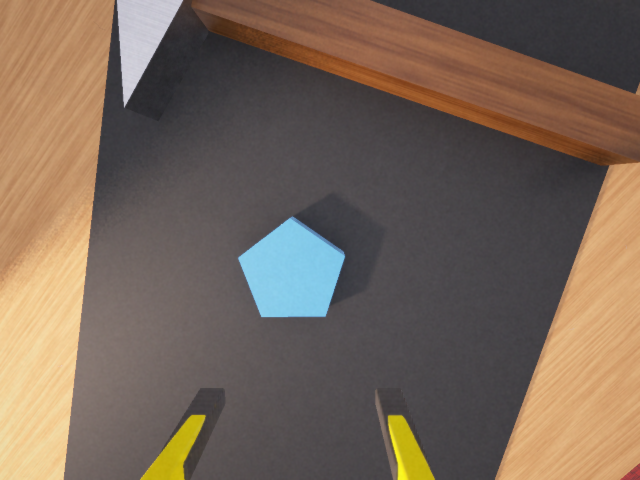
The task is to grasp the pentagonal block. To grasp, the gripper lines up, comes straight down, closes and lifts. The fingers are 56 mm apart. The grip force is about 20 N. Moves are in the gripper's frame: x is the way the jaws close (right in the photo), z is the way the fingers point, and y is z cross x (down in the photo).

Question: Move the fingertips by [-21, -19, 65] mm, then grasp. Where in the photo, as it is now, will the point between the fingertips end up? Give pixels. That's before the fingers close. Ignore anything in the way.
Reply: [270, 291]

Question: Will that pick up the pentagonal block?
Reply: No
